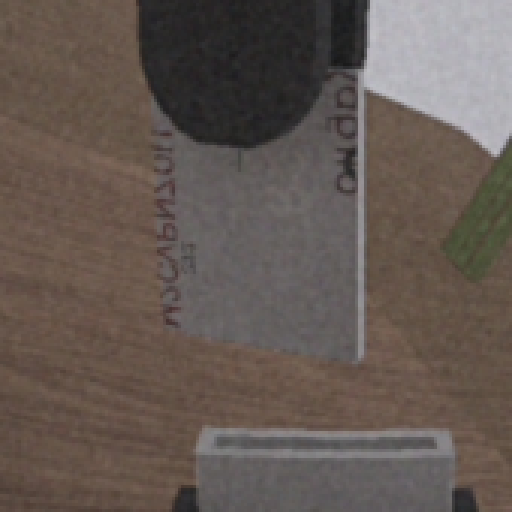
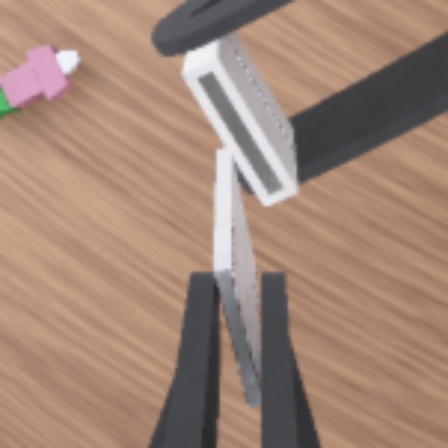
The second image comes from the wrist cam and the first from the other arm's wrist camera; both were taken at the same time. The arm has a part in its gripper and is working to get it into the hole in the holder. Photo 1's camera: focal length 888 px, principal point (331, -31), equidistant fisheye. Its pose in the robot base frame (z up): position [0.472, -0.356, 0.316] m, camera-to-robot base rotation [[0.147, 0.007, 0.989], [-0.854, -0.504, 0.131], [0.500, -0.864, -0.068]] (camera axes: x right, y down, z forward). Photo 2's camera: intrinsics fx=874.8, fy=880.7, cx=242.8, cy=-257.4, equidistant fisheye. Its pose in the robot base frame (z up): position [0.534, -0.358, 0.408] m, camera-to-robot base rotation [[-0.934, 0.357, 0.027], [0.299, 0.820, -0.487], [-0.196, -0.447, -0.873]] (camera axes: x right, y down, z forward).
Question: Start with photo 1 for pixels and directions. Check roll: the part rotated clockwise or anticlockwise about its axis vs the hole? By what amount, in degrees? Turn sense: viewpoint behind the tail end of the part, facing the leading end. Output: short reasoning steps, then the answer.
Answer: Across its leading end, its midline runs from (166, 326) to (361, 359)
Matched to the hole, that would run from (154, 339) to (366, 345)
So it's rolled about 18° clockwise
So: Clockwise, 18°

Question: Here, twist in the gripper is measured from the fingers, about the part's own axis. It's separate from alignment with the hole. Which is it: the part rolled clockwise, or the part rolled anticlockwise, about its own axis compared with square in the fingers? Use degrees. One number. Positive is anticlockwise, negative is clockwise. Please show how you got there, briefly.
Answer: Across its leading end, its midline runs from (166, 326) to (361, 359)
Square in the fingers, that would run from (175, 321) to (354, 366)
So it's rolled about 9° anticlockwise
So: 9

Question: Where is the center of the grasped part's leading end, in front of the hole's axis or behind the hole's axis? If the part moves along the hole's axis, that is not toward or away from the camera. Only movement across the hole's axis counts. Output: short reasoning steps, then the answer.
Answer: Photo 1: leading end at (259, 344), hole at (324, 443)
Photo 2: leading end at (237, 213), hole at (241, 135)
Let g be the gap along the axis, d the offset away from photo 1's camera, and s the offset to the right in photo 1
s ≈ -7.0 mm
In photo 1 it looks 11.5 mm out along the axis: 0.87 g + 0.5 d + 0.02 s = 11.5
In photo 2 it looks -0.1 mm across the axis (right is positive): -0.83 d - 0.56 s = -0.1
Solving: g = 10.6 mm, d = 4.8 mm
So: Behind

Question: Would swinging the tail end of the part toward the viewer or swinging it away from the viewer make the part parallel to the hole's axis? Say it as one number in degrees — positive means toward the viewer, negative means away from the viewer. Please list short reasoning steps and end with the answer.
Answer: If it were straight, the part would be seen about 66° from end-on
It's seen about 64° from end-on
Its tail end leans 66 - 64 = 2° toward the viewer, so its leading end points away from the viewer
So: -2
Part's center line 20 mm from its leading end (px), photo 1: (254, 176)
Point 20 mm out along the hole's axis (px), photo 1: (323, 280)
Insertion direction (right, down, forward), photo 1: [0.01, 1.00, -0.01]
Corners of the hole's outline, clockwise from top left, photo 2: (196, 78), (212, 70), (284, 188), (269, 195)
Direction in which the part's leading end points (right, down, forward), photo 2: [-0.01, -0.02, 1.00]
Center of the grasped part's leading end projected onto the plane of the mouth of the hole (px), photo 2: (239, 180)
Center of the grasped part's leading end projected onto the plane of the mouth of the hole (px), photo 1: (261, 424)

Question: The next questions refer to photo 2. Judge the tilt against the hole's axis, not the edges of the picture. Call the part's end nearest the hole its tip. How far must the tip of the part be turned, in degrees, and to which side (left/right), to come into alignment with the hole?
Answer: 2 degrees, right

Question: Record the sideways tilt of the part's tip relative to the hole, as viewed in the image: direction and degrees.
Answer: Left, 2°
